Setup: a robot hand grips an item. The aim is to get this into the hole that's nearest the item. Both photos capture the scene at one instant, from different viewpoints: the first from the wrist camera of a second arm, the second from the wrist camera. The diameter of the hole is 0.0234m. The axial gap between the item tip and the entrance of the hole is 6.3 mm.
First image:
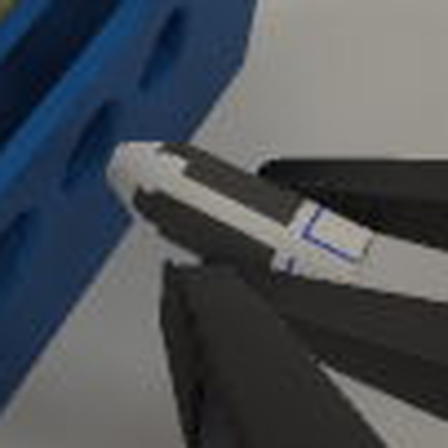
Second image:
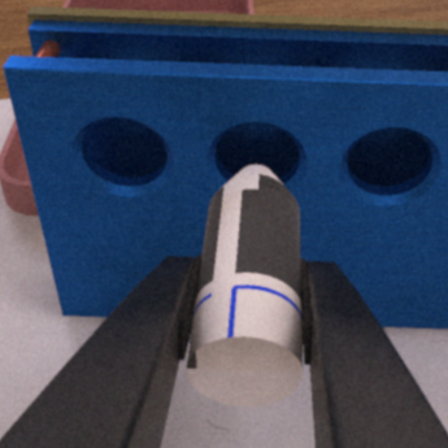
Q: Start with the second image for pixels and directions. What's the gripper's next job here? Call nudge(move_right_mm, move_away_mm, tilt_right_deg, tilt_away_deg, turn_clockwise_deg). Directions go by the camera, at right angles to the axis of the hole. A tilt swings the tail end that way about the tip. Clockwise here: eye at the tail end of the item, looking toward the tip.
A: nudge(-0.1, 0.0, 0, 0, 0)
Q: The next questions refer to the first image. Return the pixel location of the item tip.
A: (115, 161)
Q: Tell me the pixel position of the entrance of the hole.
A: (92, 149)
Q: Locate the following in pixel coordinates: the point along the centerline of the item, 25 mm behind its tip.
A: (211, 209)
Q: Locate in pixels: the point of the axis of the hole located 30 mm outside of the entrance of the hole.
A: (206, 207)
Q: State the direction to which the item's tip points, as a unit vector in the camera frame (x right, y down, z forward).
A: [-0.84, -0.40, 0.36]
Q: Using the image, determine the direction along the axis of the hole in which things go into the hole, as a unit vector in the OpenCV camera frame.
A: [-0.84, -0.40, 0.36]
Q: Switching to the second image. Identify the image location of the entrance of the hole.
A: (256, 163)
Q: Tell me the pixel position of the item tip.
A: (256, 178)
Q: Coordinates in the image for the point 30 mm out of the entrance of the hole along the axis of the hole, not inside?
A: (251, 242)
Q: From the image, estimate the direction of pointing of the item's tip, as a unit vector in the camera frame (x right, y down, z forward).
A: [0.02, -0.60, 0.80]
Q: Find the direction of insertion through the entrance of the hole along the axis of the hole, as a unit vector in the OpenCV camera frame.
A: [0.02, -0.60, 0.80]
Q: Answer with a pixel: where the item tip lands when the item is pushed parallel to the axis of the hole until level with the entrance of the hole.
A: (257, 163)
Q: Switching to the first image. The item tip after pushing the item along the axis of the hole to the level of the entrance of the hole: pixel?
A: (92, 149)
